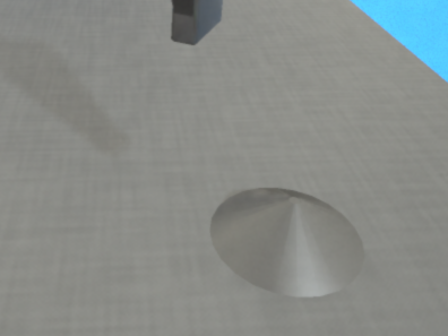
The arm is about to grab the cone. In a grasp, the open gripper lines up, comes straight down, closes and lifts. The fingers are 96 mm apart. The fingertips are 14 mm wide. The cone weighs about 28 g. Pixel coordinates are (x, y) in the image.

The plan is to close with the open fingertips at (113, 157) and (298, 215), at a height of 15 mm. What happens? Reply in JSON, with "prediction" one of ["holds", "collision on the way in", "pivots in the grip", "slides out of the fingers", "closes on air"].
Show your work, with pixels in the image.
Way in: a finger hits the cone at (303, 204).
Answer: {"prediction": "collision on the way in"}
